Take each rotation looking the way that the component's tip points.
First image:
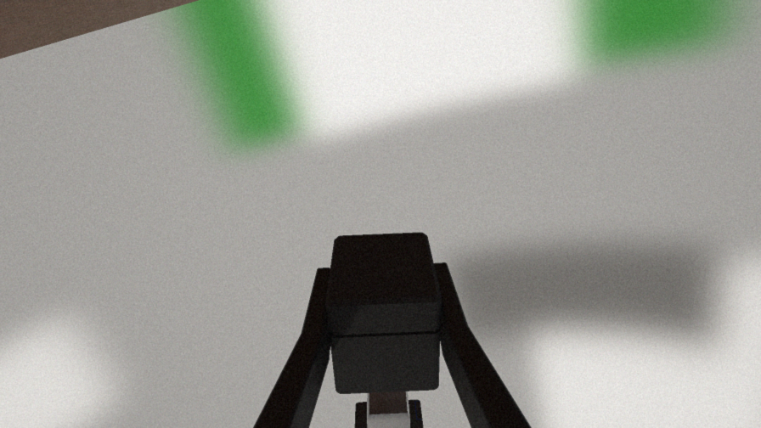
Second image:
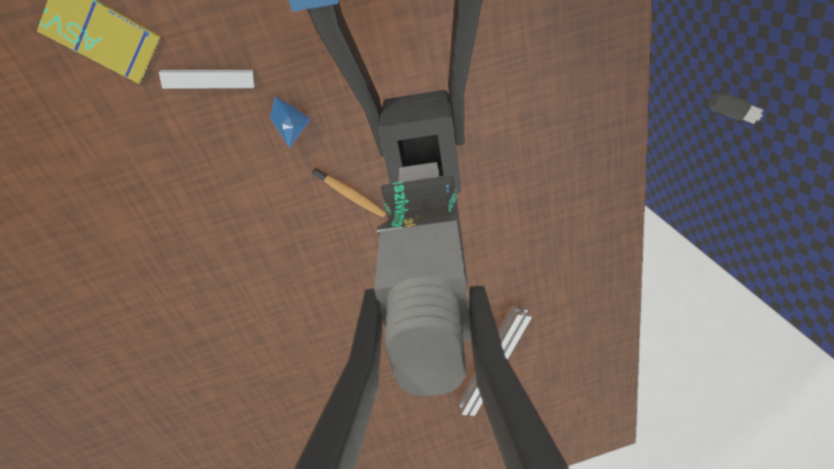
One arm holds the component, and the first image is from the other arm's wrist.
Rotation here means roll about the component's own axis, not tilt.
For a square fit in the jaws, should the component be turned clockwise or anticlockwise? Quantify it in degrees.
Clockwise, 7°
